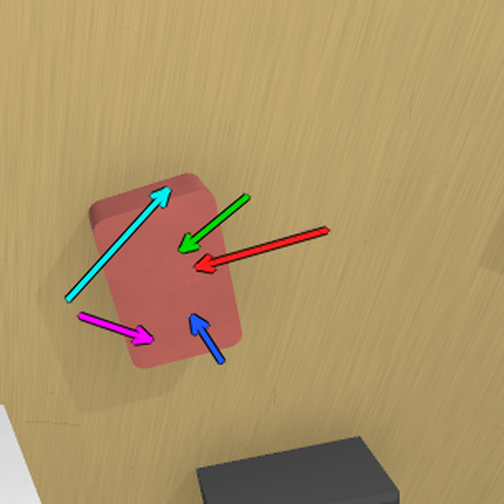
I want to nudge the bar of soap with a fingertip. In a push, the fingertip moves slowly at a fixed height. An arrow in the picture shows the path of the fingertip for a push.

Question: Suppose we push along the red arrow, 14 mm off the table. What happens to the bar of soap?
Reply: It slides along with almost no turn.
